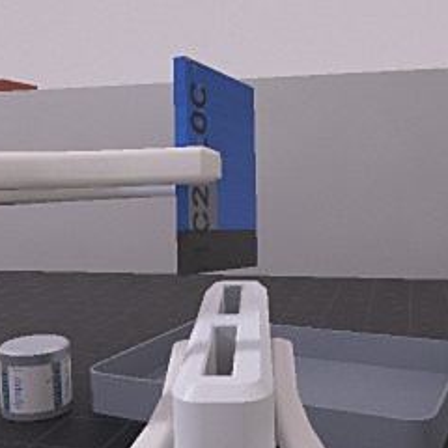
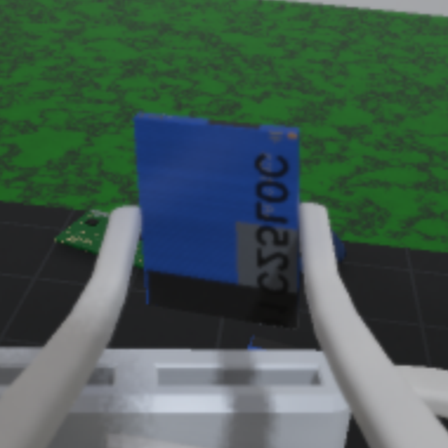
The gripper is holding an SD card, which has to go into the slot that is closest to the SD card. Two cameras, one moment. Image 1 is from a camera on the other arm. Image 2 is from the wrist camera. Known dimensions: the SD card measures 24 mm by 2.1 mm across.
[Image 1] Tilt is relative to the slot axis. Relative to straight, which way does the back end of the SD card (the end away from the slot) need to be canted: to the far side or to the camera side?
Camera side
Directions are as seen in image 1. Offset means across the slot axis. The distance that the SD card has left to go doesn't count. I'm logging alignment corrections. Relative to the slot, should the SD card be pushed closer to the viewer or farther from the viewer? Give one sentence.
It should be pushed closer to the viewer.
